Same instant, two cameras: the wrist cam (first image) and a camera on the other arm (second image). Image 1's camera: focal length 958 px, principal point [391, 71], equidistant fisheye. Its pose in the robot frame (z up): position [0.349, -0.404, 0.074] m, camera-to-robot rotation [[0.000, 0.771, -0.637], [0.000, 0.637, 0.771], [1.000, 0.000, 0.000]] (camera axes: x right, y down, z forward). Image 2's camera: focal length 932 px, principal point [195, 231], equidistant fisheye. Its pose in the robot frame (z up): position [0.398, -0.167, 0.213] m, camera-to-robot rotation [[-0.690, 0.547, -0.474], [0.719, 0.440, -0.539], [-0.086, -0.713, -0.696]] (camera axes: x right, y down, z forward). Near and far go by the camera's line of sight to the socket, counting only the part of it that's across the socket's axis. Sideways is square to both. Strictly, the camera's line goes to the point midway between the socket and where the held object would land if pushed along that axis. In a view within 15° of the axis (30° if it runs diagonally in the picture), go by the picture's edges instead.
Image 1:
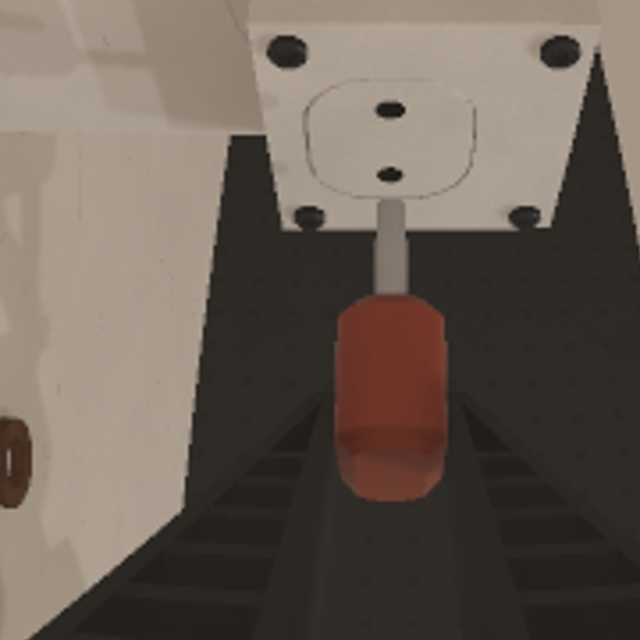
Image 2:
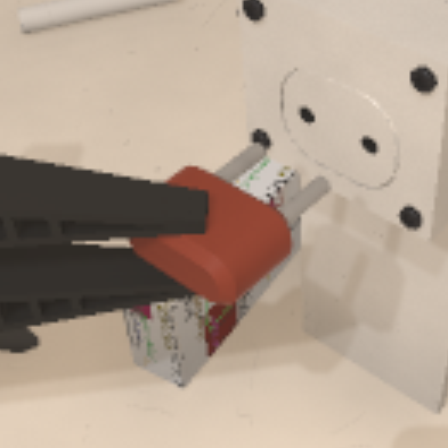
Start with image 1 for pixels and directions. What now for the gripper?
It's lined up and straight, so slide it straight in.
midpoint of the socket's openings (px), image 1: [390, 144]
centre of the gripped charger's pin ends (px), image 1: [391, 234]
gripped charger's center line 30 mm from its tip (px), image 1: [391, 414]
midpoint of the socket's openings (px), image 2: [337, 129]
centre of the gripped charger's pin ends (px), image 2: [292, 165]
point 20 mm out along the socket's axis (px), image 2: [284, 171]
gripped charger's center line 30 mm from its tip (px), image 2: [202, 237]
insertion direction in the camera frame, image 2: [0.69, -0.55, 0.47]
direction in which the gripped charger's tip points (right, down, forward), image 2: [0.69, -0.55, 0.47]
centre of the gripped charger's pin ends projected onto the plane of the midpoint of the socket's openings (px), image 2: [337, 129]
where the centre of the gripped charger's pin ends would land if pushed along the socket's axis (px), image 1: [391, 144]
